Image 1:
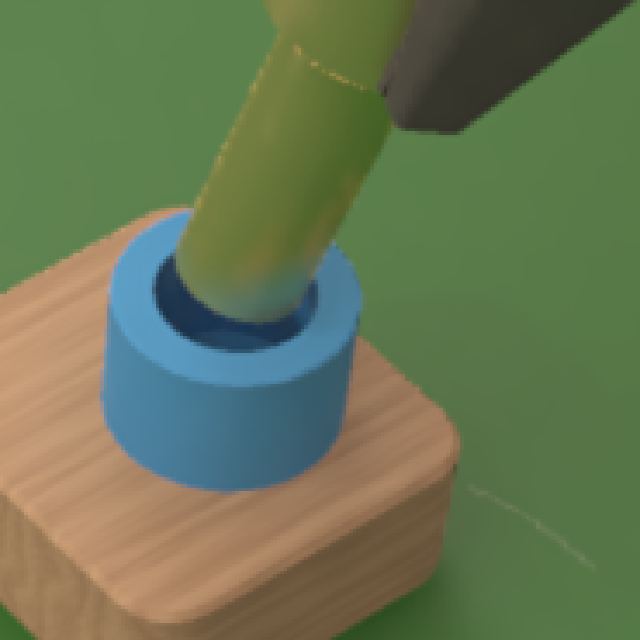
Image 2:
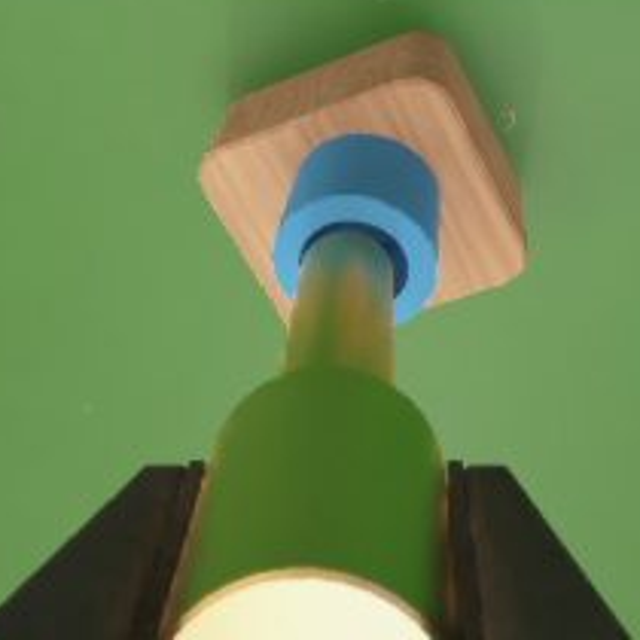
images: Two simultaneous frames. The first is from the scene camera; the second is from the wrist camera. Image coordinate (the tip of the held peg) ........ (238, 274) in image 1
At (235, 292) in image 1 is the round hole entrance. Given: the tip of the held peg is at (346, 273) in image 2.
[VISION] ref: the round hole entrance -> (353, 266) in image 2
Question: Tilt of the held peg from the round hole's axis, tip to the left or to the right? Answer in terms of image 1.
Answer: left
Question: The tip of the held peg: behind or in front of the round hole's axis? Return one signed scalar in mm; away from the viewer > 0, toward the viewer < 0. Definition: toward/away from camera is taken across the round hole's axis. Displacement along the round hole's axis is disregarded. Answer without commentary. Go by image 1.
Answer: 1.0
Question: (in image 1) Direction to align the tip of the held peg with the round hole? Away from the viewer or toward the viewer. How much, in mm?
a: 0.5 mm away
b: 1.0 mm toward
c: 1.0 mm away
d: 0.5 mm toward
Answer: b
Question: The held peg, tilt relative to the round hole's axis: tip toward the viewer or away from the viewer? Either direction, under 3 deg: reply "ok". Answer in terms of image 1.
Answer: ok
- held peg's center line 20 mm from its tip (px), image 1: (295, 160)
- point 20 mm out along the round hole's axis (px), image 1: (250, 170)
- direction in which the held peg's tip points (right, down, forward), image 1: [-0.25, 0.48, 0.84]
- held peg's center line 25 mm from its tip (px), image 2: (337, 365)
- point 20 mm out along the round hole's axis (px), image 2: (336, 361)
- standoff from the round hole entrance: 2.1 mm
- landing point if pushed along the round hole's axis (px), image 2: (348, 264)
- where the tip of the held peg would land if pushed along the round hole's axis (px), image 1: (236, 286)
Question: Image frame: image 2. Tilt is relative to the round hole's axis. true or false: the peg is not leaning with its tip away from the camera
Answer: false
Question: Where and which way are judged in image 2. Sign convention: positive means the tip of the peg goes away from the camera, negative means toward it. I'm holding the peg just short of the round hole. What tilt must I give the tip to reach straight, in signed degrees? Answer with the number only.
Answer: -14.9
